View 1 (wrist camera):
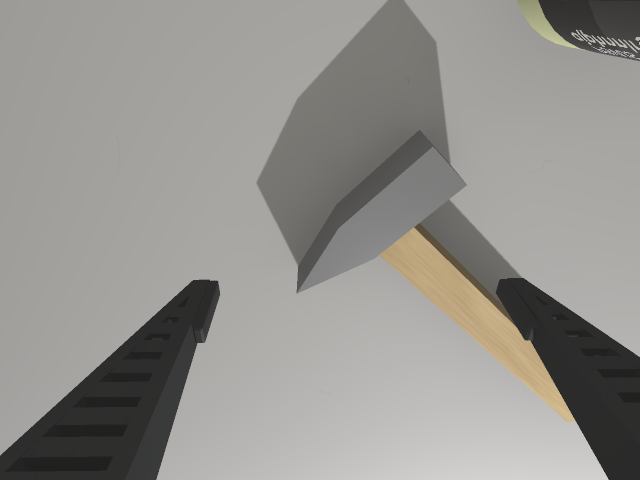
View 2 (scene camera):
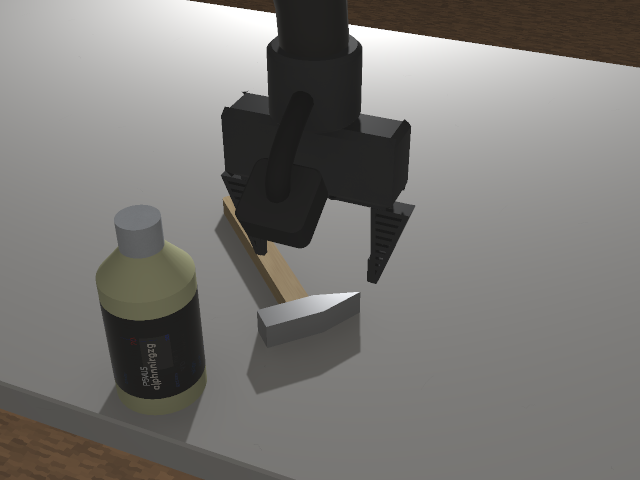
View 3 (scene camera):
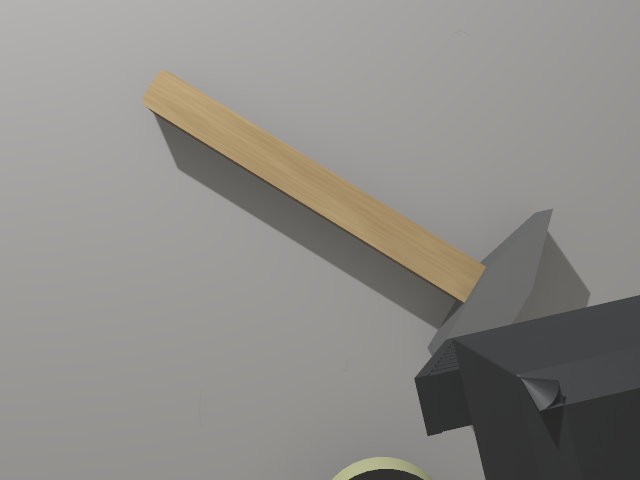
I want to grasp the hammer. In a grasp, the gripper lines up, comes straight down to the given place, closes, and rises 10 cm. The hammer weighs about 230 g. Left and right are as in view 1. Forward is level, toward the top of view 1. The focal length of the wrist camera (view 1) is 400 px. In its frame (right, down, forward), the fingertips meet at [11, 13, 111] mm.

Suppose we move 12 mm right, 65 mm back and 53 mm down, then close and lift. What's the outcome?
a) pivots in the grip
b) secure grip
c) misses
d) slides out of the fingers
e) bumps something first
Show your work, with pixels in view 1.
Open fingertips: [284, 327] and [446, 326]
Their height above the table: 11 mm
Way in: a finger hits the hammer at [461, 327].
Answer: e
